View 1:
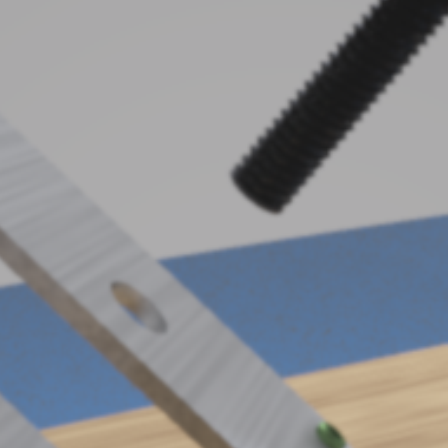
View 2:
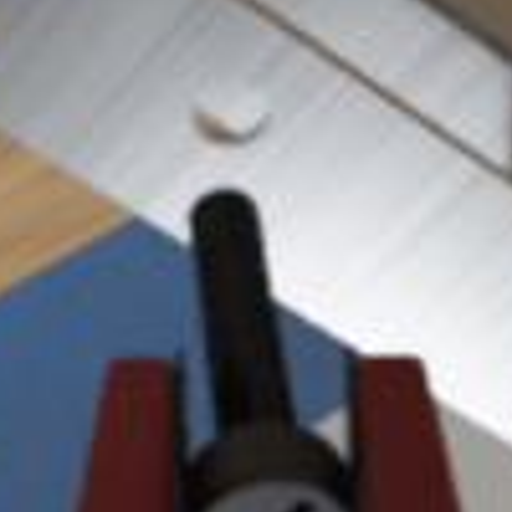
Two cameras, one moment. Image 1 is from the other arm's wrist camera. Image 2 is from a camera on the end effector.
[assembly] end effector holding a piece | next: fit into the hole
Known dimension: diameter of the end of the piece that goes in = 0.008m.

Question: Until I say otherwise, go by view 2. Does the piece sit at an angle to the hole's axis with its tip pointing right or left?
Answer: Left
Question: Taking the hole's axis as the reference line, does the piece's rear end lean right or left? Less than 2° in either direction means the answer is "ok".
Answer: Right
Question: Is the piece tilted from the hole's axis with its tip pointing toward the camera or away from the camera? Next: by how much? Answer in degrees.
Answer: Away, 2.7°
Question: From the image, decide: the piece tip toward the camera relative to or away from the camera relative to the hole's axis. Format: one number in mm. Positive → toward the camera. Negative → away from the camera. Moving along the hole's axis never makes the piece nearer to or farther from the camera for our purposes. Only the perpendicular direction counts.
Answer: 0.6
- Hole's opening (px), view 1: (139, 307)
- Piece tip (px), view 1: (255, 193)
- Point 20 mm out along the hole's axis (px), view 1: (248, 188)
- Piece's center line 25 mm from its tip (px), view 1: (393, 31)
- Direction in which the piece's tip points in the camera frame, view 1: [-0.62, 0.67, 0.42]
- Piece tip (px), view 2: (223, 215)
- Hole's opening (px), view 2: (230, 114)
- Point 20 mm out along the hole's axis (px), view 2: (230, 220)
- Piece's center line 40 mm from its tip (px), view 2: (260, 462)
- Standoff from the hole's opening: 20.1 mm
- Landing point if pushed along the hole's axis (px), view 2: (224, 110)
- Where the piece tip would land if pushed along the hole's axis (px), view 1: (144, 312)
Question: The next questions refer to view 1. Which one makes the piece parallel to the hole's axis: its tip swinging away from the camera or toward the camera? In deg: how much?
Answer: Toward, 5.2°
